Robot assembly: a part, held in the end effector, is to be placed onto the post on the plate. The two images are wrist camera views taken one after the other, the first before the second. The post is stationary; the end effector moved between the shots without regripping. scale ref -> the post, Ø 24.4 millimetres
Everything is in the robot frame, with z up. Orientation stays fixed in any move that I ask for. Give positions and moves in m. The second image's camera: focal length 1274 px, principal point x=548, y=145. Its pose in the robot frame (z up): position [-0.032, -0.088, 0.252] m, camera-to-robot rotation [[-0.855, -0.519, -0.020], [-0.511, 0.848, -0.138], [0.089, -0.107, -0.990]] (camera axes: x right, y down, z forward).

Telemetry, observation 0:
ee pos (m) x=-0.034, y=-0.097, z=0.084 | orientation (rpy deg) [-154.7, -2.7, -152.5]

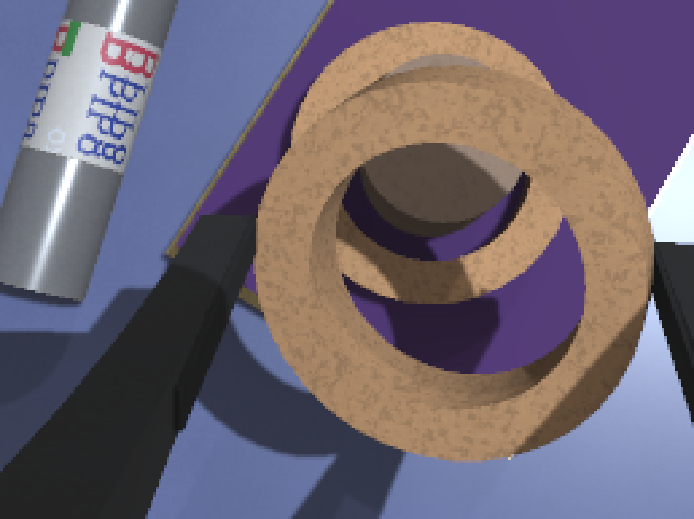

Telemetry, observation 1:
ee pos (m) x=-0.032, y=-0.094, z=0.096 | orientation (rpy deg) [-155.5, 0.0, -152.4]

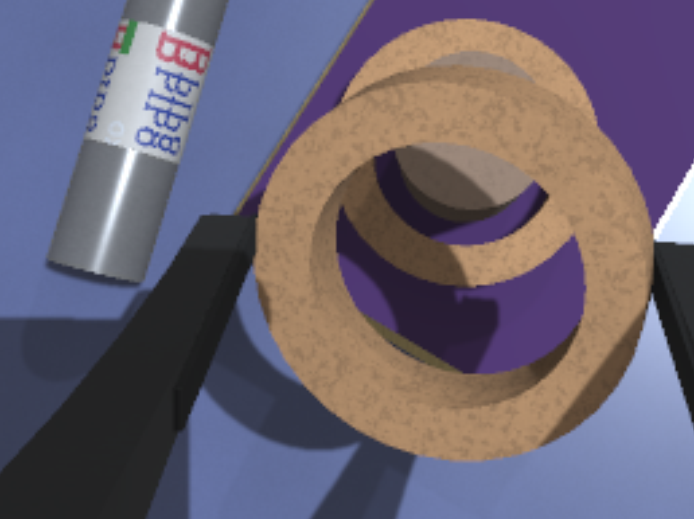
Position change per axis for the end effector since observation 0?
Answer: x=0.002, y=0.003, z=0.012
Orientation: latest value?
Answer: [-155.5, 0.0, -152.4]
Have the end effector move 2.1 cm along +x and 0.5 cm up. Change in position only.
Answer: x=0.021, y=0.000, z=0.005
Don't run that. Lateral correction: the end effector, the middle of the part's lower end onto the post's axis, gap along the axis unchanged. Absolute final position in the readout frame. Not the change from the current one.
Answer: x=-0.024, y=-0.112, z=0.096
